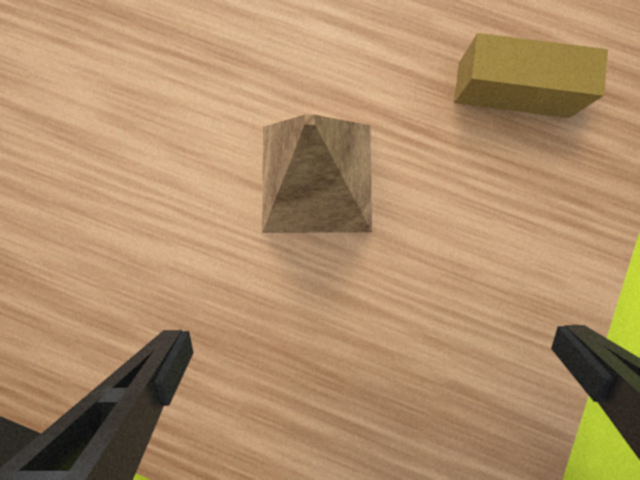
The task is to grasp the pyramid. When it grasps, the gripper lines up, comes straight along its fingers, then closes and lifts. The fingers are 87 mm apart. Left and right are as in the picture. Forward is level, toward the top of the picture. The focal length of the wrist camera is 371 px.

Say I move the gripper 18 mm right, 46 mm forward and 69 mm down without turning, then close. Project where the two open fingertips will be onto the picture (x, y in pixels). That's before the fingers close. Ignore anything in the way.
(293, 206) and (493, 202)

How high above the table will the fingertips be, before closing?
16 mm

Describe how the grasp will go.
A finger hits the pyramid on the way in.
